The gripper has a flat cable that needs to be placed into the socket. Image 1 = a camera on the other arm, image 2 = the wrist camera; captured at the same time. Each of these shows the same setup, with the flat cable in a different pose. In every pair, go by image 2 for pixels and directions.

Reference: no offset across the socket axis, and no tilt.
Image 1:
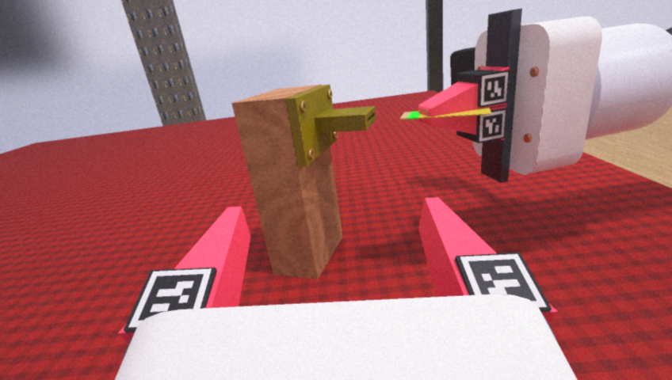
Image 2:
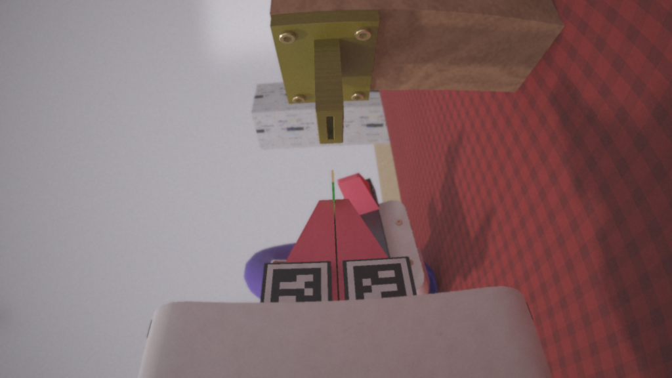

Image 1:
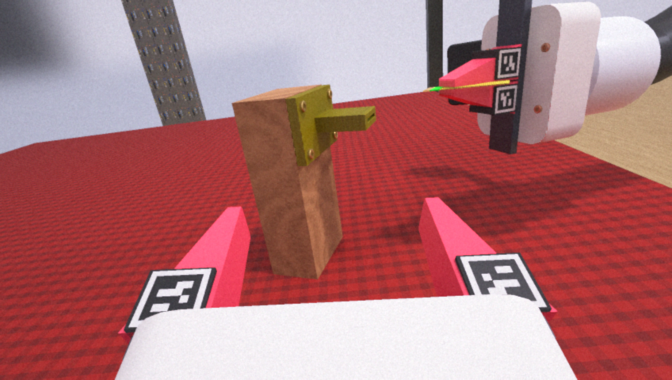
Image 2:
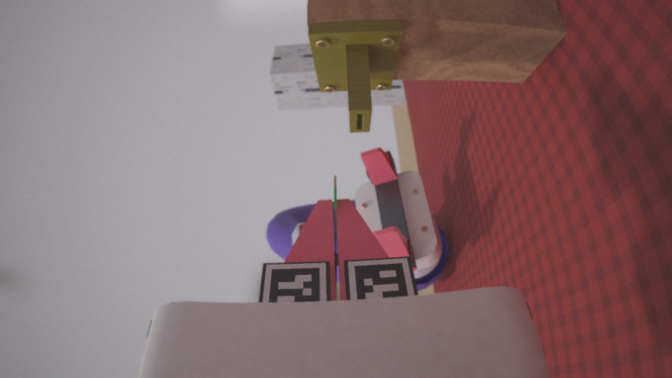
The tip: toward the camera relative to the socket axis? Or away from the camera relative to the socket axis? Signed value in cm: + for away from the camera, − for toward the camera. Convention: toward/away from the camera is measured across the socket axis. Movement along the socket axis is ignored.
-2.68

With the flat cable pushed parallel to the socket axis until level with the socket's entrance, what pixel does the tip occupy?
(332, 95)

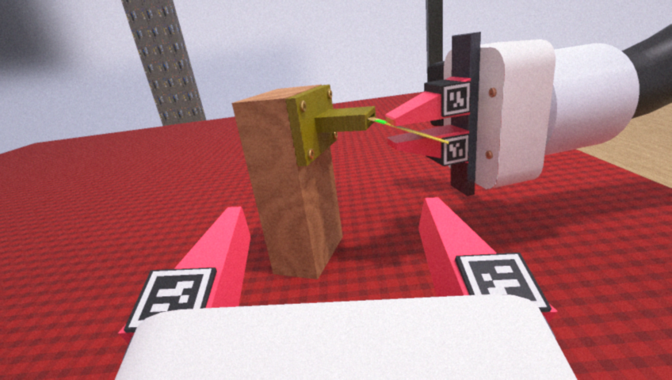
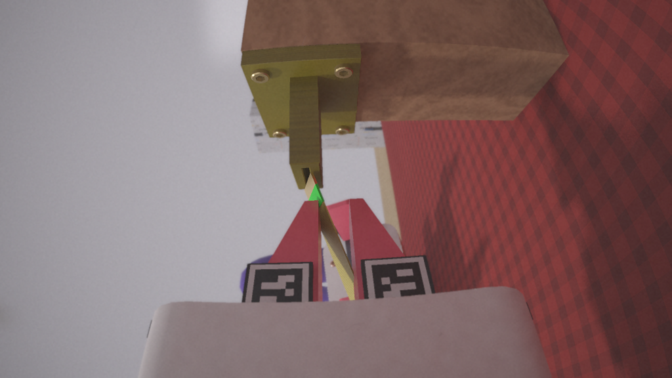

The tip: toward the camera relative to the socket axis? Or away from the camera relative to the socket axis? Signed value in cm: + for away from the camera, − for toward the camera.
0.22

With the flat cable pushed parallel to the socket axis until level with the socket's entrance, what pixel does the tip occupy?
(308, 180)

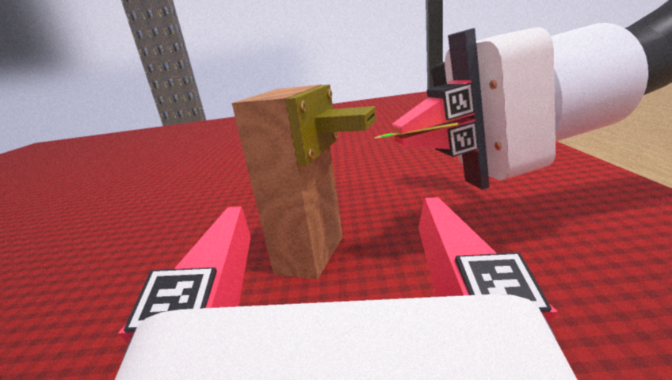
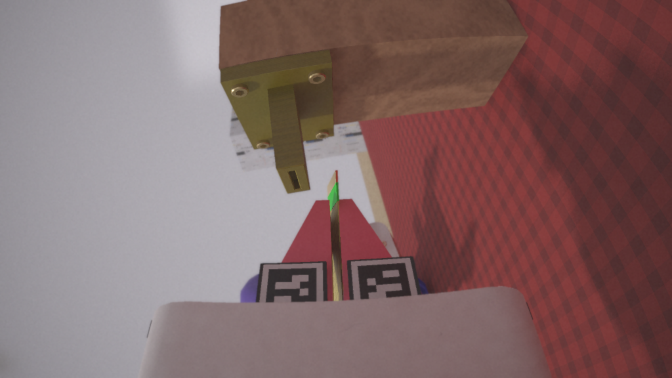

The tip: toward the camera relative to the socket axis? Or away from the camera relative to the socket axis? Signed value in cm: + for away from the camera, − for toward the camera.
-0.36

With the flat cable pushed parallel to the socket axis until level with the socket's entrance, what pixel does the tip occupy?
(330, 171)

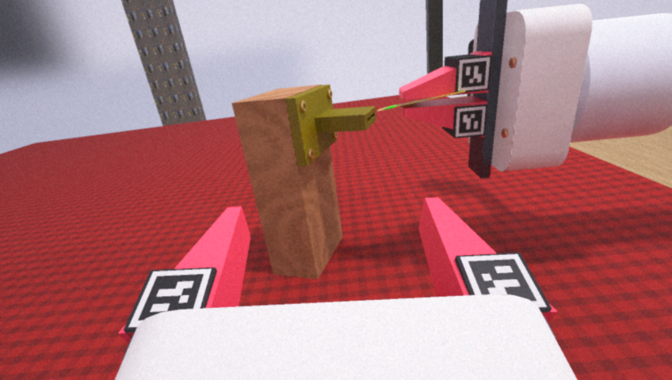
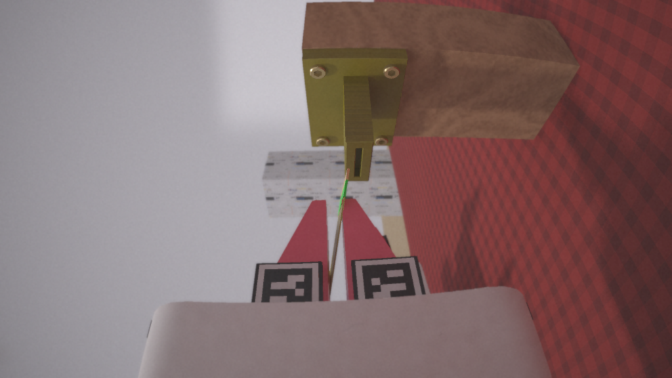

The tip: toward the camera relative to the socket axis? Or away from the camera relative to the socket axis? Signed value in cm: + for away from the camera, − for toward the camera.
-0.03

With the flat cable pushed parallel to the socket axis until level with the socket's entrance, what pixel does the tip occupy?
(345, 163)
